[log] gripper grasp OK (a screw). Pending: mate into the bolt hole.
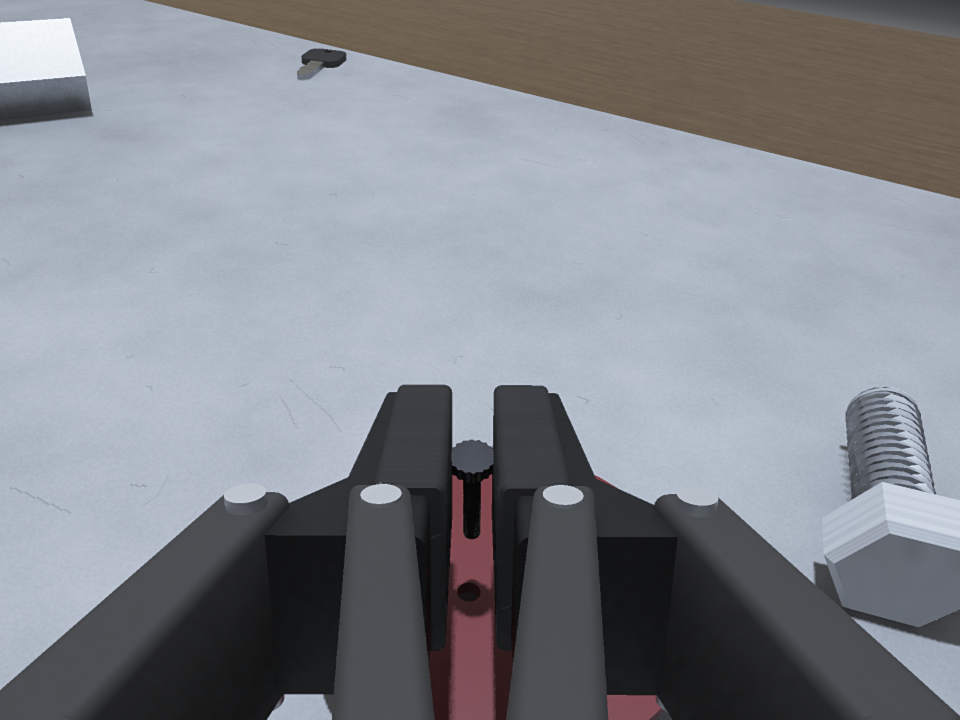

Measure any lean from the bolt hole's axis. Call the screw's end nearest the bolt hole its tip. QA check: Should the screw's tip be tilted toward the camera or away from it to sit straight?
The tip should be tilted 4° toward the camera.
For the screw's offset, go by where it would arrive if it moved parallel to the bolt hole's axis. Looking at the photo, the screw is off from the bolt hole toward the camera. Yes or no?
No
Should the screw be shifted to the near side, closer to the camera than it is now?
Yes
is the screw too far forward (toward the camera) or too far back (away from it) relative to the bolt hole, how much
too far back, 2.4 mm
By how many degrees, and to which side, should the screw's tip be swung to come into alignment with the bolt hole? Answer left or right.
2 degrees, left
